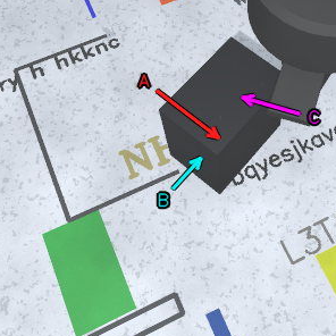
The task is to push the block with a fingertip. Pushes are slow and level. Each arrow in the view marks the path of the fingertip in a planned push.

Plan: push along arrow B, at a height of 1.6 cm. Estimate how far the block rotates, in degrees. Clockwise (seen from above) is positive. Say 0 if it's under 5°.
0
